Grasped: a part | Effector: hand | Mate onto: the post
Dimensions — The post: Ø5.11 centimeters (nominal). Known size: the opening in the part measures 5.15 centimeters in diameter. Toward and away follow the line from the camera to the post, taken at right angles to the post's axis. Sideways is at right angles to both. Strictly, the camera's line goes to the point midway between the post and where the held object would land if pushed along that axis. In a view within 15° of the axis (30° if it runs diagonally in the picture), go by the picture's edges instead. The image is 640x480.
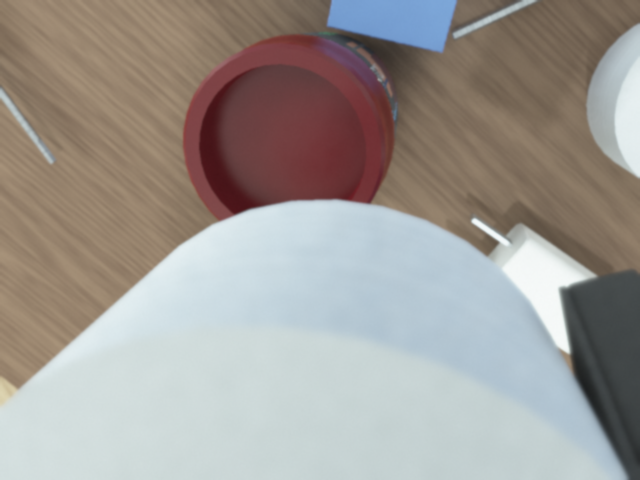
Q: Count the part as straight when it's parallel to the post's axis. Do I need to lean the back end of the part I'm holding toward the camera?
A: No.
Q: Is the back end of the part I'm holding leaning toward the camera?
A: Yes.
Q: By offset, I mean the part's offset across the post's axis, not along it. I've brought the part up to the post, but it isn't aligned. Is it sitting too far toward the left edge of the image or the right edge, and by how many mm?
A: The right edge, 26.9 mm
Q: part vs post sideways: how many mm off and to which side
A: 26.9 mm, right
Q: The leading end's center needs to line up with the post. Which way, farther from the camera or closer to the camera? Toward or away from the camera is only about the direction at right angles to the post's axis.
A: Closer
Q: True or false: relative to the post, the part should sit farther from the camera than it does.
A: False
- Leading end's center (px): (329, 419)
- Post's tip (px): (281, 152)
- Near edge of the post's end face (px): (324, 59)
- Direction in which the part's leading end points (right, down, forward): [0.14, -0.31, 0.94]
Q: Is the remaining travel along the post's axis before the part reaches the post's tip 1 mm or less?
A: No
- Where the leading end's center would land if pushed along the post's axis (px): (369, 217)
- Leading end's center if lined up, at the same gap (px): (142, 291)
